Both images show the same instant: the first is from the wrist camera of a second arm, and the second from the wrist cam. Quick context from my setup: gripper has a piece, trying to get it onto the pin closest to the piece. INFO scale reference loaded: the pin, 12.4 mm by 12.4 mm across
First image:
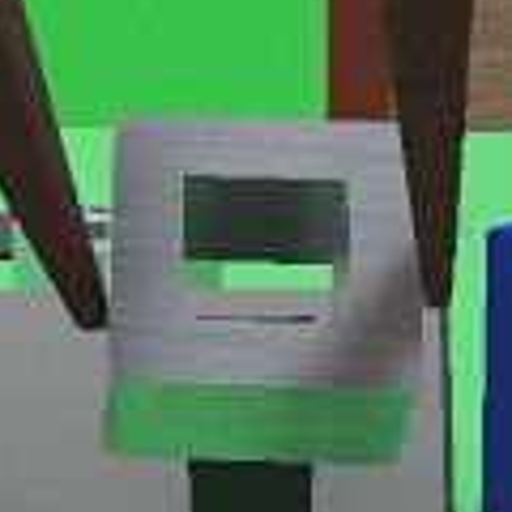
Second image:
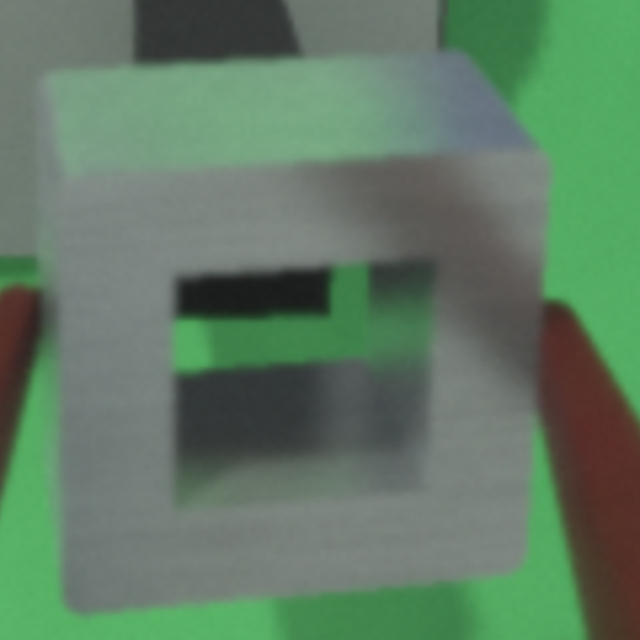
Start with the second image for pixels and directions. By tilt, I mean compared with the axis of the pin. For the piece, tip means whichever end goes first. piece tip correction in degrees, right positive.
5

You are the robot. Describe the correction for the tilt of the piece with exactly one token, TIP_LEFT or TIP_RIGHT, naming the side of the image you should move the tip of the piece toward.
TIP_RIGHT

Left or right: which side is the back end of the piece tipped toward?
Right

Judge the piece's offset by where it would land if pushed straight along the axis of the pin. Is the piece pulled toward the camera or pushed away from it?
pulled
